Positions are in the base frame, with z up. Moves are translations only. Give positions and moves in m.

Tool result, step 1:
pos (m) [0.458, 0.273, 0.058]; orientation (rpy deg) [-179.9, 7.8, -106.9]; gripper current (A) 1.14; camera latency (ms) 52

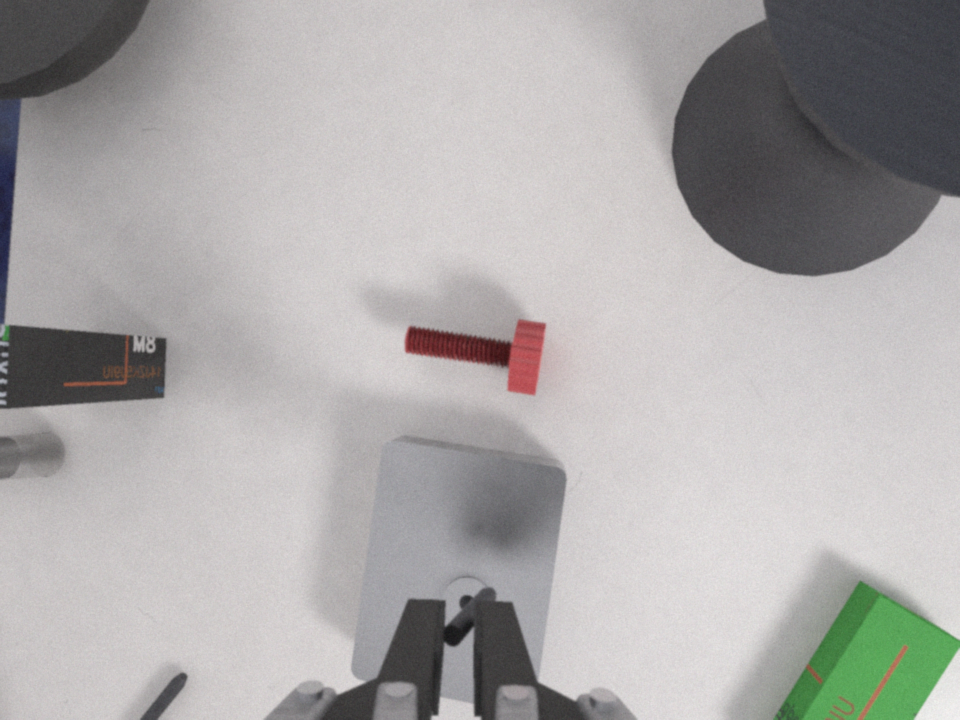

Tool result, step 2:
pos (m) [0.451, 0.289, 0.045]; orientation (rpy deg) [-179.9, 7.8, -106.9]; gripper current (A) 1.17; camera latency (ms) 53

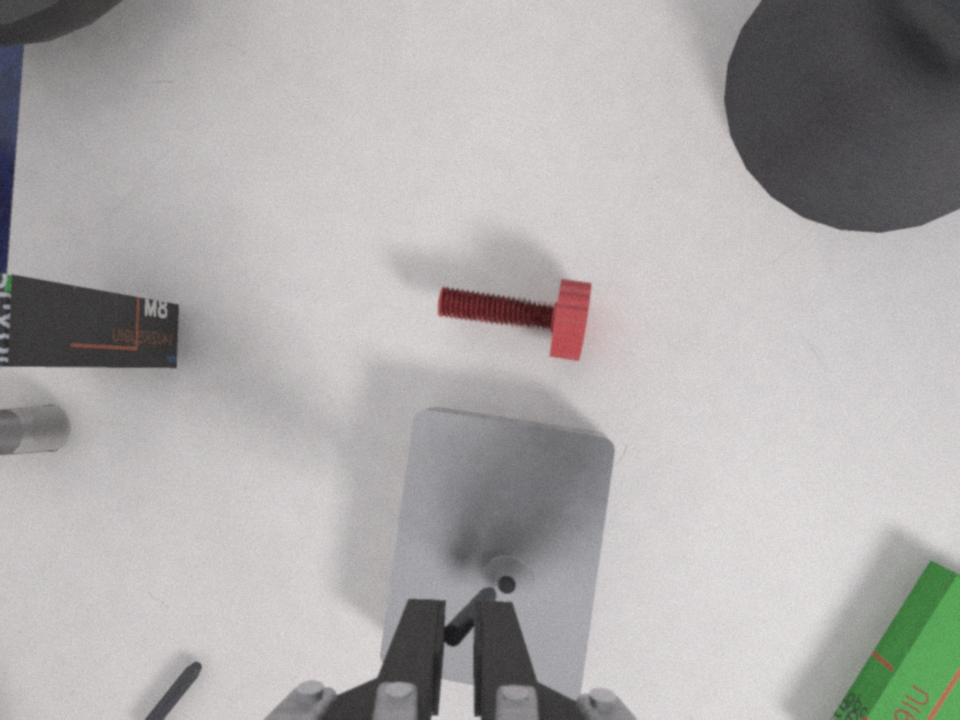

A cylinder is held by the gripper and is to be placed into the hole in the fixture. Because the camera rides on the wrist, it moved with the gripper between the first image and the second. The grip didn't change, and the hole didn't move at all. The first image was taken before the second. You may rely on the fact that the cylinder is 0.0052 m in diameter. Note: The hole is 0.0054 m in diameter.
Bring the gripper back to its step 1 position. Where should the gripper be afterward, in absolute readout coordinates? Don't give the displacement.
[0.458, 0.273, 0.058]

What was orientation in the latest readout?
[-179.9, 7.8, -106.9]

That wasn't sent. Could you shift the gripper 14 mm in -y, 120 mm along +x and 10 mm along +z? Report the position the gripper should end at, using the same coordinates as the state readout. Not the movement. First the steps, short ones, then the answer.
Now at [0.451, 0.289, 0.045]
Move by [0.120, -0.014, 0.010]
x: 0.451 + 0.120 = 0.571
y: 0.289 - 0.014 = 0.275
z: 0.045 + 0.010 = 0.055
Answer: [0.571, 0.275, 0.055]
